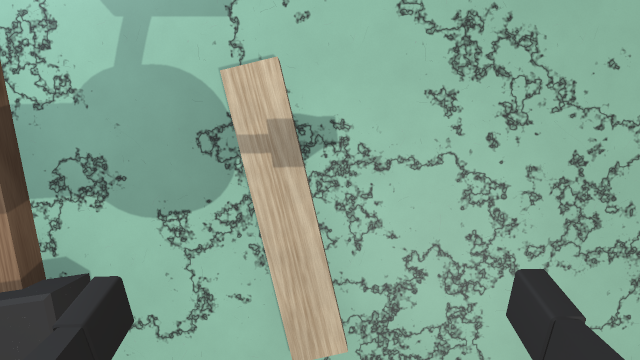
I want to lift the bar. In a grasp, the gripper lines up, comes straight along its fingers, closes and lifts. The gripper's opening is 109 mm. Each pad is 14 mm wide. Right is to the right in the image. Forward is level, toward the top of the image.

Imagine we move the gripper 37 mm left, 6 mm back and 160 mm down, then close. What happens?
It's held firmly, and lifts cleanly.

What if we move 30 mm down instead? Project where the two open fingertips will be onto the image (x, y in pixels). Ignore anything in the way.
(170, 267) and (470, 262)

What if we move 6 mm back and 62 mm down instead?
(199, 259) and (442, 255)

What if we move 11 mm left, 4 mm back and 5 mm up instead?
(79, 321) and (477, 315)

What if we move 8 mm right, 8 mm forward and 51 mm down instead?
(209, 233) and (470, 228)

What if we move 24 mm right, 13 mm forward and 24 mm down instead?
(231, 237) and (547, 231)

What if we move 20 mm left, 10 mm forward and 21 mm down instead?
(101, 247) and (421, 241)
